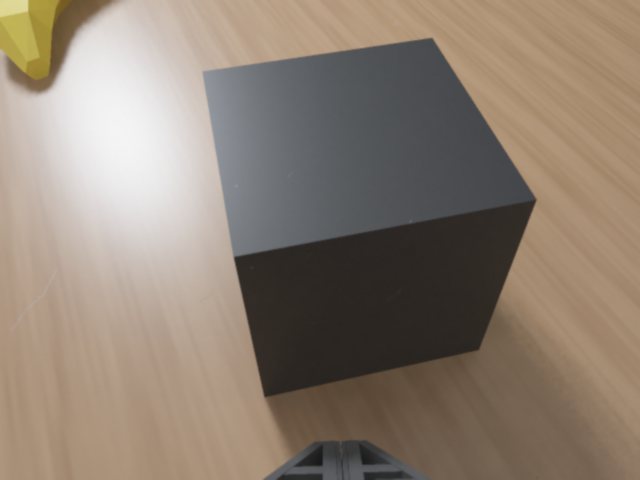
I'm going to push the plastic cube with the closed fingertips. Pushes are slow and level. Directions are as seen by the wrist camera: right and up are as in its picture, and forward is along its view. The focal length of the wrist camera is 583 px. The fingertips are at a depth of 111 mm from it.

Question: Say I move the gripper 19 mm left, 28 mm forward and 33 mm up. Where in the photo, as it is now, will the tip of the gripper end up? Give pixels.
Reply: (256, 278)

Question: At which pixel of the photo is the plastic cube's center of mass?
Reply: (347, 218)

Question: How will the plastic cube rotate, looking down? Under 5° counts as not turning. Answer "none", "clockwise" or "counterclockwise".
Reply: clockwise

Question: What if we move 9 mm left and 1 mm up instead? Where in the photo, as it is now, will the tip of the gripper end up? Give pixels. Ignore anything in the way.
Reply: (291, 457)

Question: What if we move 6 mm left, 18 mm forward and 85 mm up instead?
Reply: (309, 48)
